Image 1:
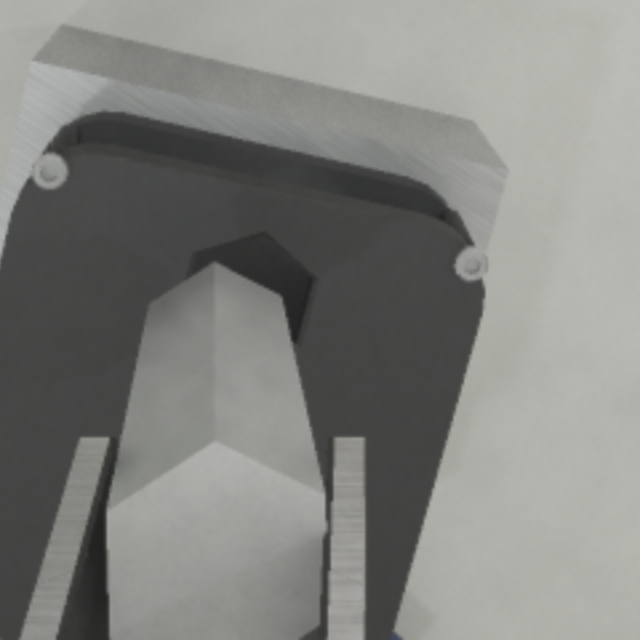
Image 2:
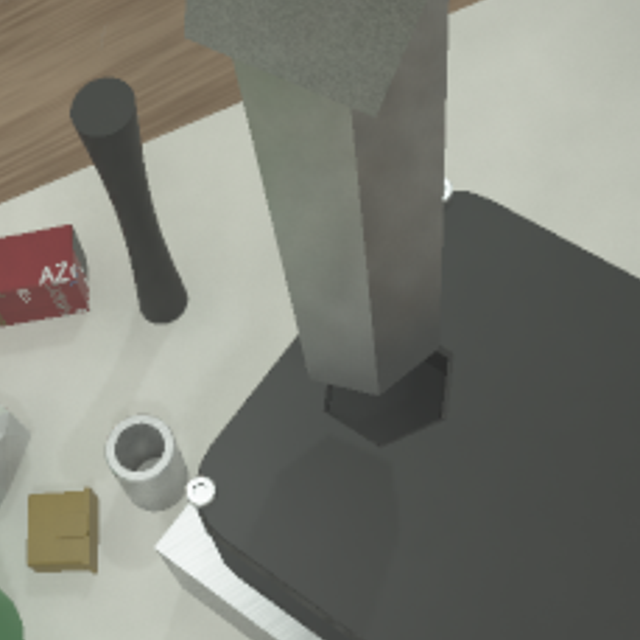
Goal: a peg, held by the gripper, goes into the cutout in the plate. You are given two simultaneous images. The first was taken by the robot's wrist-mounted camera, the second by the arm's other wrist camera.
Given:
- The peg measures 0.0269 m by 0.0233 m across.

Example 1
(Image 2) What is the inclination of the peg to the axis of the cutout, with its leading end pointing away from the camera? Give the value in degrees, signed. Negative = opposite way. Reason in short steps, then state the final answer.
Leading end at (367, 332)
30 mm back along its center line: (354, 218)
If it were straight, that would be at (379, 228)
The difference has a component of 11.1 px farther from the camera
At about 6.05 px/mm, that's 11.1 / 6.05 = 1.8 mm
Its tail end leans asin(1.8 / 30) = 3° that way, so its leading end points closer to the camera
So: -3

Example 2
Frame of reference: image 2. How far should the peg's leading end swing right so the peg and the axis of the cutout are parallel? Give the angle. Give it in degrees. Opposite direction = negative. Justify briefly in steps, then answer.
Leading end at (367, 332)
30 mm back along its center line: (354, 218)
If it were straight, that would be at (379, 228)
The difference has a component of 26.7 px left
At about 6.74 px/mm, that's 26.7 / 6.74 = 4.0 mm
Its tail end leans asin(4.0 / 30) = 8° that way, so its leading end points right
So: -8

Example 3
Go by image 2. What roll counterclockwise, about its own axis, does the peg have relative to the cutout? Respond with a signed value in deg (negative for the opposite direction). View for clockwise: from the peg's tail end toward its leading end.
15

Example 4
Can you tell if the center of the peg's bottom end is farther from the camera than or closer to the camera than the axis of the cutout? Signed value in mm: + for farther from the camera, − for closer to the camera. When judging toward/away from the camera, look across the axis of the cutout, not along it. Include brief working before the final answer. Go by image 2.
Image 2: leading end at (367, 332), cutout at (388, 382)
Image 1: leading end at (216, 337), cutout at (247, 301)
Let g be the gap along the axis, d the offset away from image 2's camera, and s the offset to the right in image 2
s ≈ -5.5 mm
In image 2 it looks 8.3 mm out along the axis: 0.45 g + 0.89 d + 0.03 s = 8.3
In image 1 it looks 6.1 mm out along the axis: 0.37 g - 0.23 d + 0.9 s = 6.1
Solving: g = 27.2 mm, d = -4.3 mm
So: -4.3
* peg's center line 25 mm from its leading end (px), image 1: (217, 380)
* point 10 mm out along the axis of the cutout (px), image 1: (247, 321)
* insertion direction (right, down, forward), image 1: [-0.10, -0.15, 0.98]
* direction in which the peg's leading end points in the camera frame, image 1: [-0.12, -0.01, 0.99]
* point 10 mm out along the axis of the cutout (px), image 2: (392, 359)
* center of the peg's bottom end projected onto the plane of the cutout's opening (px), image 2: (359, 397)
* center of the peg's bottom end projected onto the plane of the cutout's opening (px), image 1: (219, 281)

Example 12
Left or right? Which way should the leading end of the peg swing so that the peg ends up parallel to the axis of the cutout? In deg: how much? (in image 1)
1 degree right

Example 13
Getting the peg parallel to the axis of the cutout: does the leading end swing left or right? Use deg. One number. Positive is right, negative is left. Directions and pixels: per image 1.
1
